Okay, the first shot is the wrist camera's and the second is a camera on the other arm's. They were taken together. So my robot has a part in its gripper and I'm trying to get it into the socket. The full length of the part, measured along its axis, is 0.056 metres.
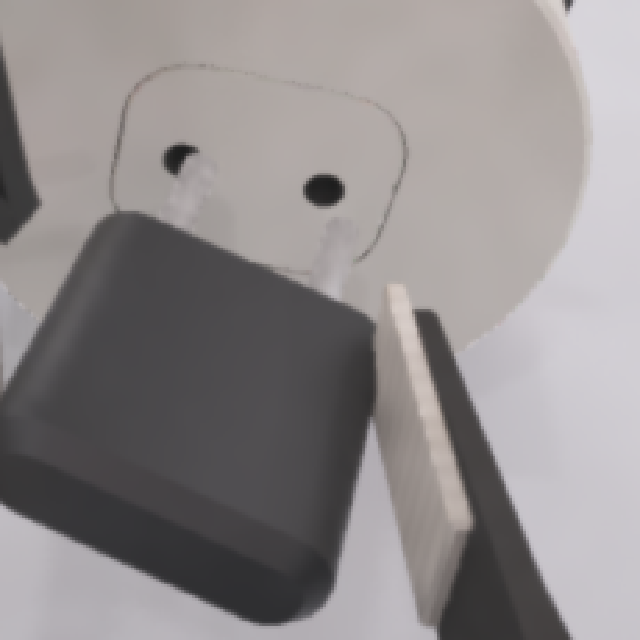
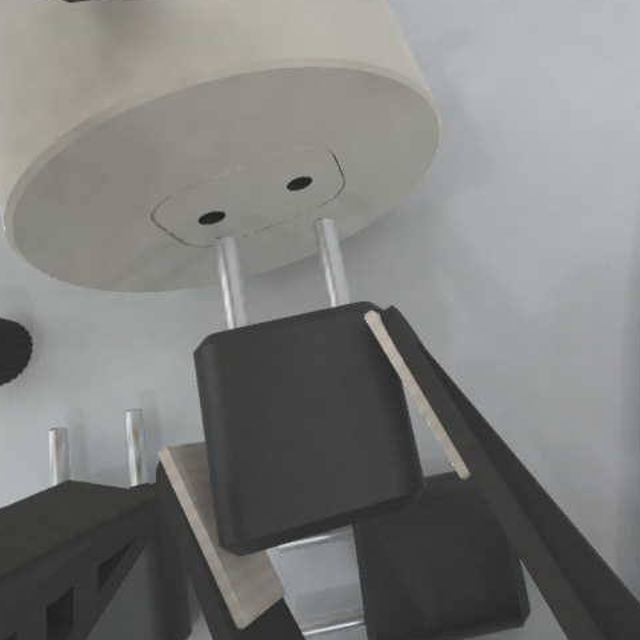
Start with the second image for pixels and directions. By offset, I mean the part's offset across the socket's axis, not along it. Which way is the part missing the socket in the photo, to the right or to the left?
It's missing it to the right.
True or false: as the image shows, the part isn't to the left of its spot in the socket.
True
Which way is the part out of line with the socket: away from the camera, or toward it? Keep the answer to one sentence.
It is out of line toward the camera.
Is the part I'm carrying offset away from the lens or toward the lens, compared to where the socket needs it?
It's offset toward the lens.
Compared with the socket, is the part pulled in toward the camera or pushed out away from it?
Pulled in
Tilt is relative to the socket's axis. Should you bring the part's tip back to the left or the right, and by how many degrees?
The left, 9°
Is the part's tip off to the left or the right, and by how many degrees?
The right, 9°
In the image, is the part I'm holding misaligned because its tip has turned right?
Yes
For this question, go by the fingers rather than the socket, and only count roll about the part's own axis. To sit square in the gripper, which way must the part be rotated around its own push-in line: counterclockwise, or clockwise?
It must be rotated counterclockwise, by 17 degrees.
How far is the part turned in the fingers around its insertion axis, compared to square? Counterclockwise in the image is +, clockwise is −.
-17°
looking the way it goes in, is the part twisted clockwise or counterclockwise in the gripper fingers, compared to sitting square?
clockwise
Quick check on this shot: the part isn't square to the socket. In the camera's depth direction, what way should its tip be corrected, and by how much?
Away from the camera, 2°
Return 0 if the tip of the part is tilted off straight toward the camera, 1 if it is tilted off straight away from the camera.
0
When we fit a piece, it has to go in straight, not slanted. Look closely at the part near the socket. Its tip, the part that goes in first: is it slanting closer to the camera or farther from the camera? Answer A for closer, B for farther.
A
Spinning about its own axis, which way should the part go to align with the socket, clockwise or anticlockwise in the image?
It should go anticlockwise.
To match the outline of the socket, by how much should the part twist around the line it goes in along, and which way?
Anticlockwise, 9°.
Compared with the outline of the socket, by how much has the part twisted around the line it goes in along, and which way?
Clockwise, 9°.
